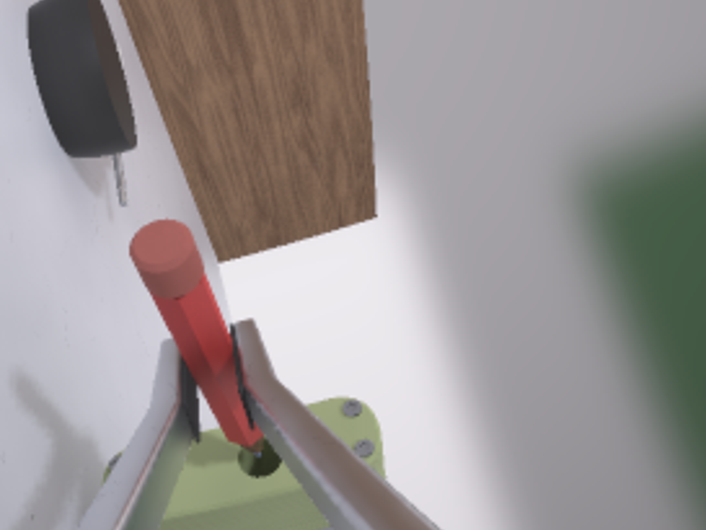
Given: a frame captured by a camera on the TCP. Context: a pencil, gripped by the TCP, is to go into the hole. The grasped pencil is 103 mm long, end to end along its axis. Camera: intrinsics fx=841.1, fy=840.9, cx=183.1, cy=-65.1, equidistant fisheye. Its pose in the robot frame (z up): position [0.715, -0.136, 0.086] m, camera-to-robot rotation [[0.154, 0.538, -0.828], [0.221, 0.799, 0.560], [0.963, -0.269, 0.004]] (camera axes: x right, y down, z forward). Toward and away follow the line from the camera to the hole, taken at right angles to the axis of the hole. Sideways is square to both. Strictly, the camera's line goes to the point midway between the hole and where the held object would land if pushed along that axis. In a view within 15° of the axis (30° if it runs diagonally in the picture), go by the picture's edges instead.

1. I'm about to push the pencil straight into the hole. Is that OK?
Yes. It's lined up and straight, so slide it straight in.
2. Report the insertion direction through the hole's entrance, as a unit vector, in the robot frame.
[0.00, 1.00, 0.00]
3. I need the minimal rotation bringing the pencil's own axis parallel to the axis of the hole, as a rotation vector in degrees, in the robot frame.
[0, 0, 1]
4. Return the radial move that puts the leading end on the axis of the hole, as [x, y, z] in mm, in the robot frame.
[0.3, 0.0, 0.0]
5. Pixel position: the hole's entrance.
(259, 457)
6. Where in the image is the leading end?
(258, 455)
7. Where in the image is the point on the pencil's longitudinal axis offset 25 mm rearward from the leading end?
(242, 420)
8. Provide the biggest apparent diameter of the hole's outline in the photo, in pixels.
45
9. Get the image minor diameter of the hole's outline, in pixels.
39
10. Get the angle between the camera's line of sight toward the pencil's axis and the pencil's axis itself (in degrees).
22
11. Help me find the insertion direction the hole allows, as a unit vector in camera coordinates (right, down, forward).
[0.22, 0.80, 0.56]
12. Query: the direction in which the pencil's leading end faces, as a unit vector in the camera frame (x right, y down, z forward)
[0.23, 0.81, 0.54]
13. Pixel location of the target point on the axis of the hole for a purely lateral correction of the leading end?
(259, 455)
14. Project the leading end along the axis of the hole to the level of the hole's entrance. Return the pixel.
(259, 456)
